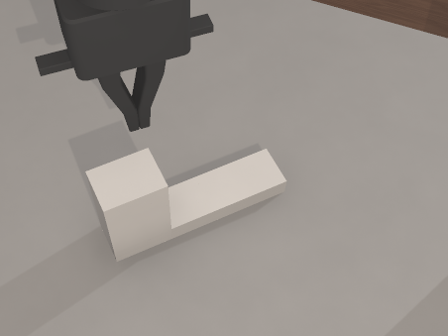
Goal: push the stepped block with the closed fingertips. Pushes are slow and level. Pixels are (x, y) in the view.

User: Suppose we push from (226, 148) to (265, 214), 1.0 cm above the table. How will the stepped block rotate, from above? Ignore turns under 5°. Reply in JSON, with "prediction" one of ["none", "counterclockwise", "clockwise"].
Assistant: {"prediction": "clockwise"}
